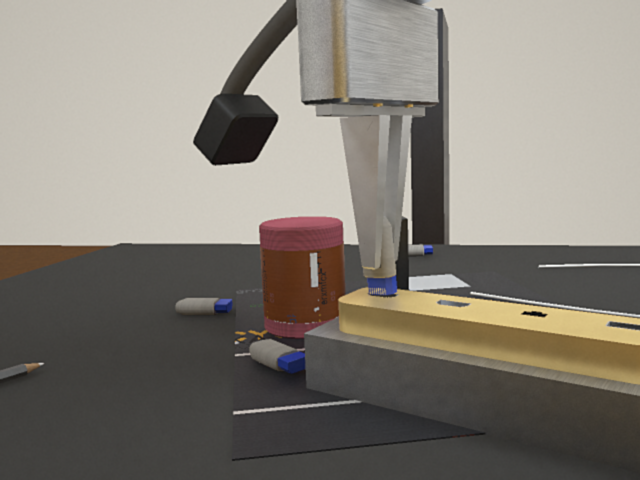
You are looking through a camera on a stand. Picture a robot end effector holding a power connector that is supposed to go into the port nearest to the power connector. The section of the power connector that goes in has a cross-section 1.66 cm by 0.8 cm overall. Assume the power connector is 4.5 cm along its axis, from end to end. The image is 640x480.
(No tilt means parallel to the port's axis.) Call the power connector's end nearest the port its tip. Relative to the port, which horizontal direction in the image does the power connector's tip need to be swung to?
Left
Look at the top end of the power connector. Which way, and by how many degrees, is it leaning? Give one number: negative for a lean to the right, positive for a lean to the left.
+4°
